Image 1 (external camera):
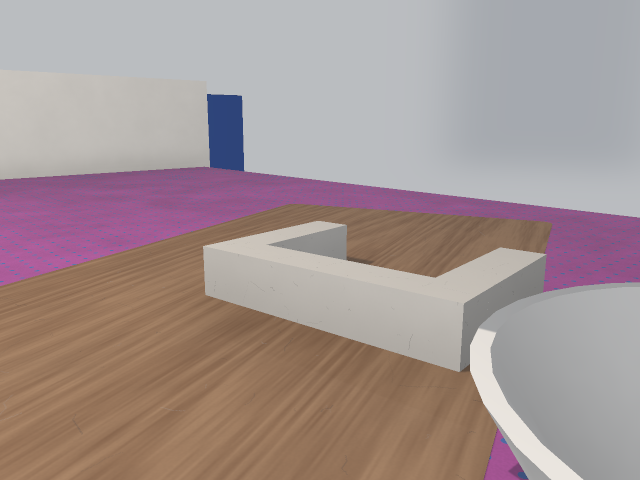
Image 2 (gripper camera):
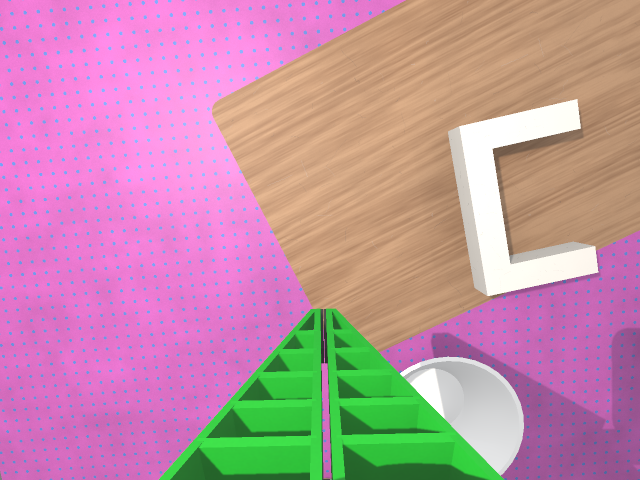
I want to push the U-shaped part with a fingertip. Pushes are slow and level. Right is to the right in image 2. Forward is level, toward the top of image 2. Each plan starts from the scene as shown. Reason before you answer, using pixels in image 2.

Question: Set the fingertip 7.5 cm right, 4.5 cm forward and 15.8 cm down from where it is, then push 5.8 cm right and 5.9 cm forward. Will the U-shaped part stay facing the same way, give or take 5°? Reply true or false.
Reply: Center of mass: (507, 204)
Path: (415, 193) to (491, 116)
Looking along the push, its line passes 5.9 cm left of the center of mass.
Pushing on the left turns it clockwise.
Answer: false

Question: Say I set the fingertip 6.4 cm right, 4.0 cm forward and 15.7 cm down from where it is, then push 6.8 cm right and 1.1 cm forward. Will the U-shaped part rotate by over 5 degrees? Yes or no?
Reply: Center of mass: (507, 204)
Path: (401, 200) to (487, 185)
Looking along the push, its line passes 1.7 cm left of the center of mass.
Pushing on the left turns it clockwise.
Answer: Yes

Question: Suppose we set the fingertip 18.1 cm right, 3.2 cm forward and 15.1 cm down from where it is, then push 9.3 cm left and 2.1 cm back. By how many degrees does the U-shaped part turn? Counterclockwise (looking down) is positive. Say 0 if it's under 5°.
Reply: Center of mass: (507, 204)
Path: (552, 210) to (433, 236)
Looking along the push, its line passes 1.2 cm left of the center of mass.
Pushing on the left turns it clockwise.
Answer: -22

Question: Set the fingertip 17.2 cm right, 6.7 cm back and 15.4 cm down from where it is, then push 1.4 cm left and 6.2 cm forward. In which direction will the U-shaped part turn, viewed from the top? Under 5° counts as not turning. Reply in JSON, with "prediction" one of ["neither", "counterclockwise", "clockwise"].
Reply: Center of mass: (507, 204)
Path: (527, 329) to (516, 256)
The line of the push goes through the center of mass.
That leaves almost no lever to turn it.
Answer: {"prediction": "neither"}

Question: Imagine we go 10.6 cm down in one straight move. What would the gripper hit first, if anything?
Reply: Path of the gripper's tip: (323, 315) to (322, 261)
Height above the table: 16.9 cm to 6.2 cm
Nothing is in the way.
Answer: Nothing
